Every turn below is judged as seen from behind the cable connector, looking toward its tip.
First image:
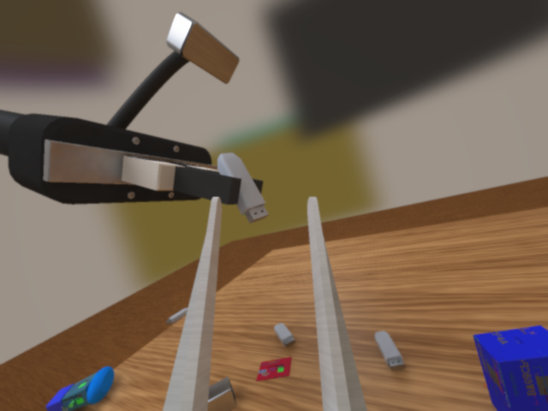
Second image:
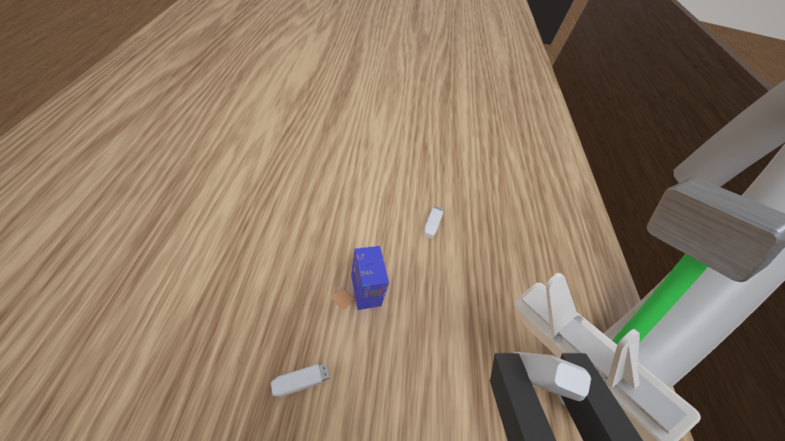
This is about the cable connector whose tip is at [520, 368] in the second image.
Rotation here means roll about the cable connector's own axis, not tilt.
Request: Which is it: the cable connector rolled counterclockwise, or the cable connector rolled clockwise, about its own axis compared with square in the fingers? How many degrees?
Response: clockwise, 21.7°
